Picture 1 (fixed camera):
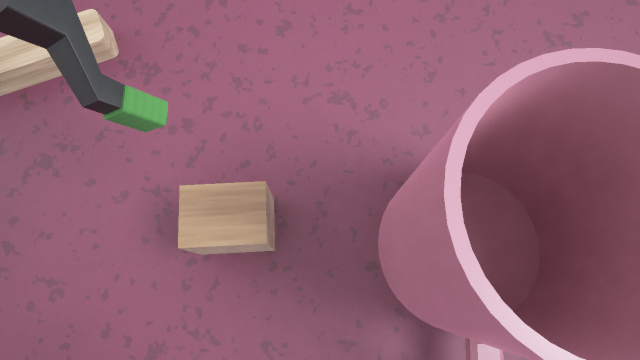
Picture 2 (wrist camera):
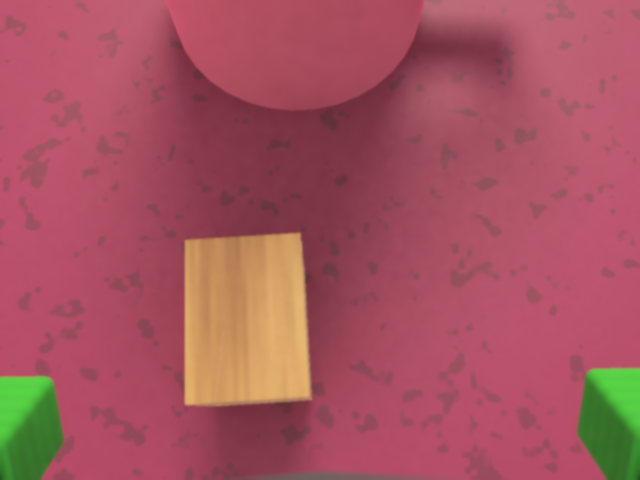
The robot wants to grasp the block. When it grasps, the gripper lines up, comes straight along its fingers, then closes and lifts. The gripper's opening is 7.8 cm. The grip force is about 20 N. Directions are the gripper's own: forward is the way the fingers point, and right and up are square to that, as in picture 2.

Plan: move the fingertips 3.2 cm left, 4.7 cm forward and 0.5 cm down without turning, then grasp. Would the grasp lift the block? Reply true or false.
true

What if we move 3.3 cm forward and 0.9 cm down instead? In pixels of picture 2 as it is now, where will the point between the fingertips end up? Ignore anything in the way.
[319, 350]

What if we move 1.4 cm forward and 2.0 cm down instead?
[321, 455]

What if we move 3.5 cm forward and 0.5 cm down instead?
[319, 327]
